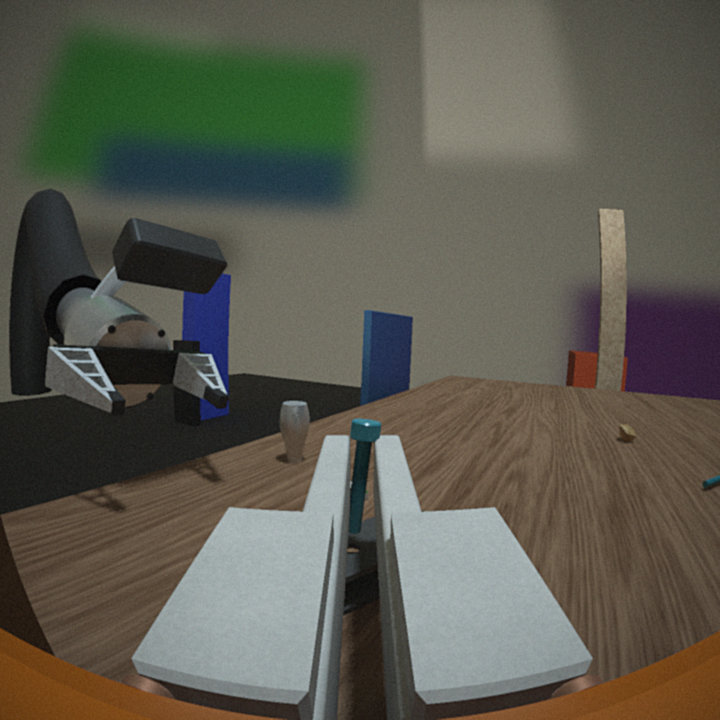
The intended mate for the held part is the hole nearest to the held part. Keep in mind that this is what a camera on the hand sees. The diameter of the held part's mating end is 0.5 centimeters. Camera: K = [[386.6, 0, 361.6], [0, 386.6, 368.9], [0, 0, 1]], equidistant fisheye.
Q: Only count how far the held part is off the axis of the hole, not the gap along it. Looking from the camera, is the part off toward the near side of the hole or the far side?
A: Near side

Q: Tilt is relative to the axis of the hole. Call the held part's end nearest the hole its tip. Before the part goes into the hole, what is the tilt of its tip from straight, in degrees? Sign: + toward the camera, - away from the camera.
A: +4°

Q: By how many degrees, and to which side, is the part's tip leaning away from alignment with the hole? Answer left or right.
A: 4 degrees, left
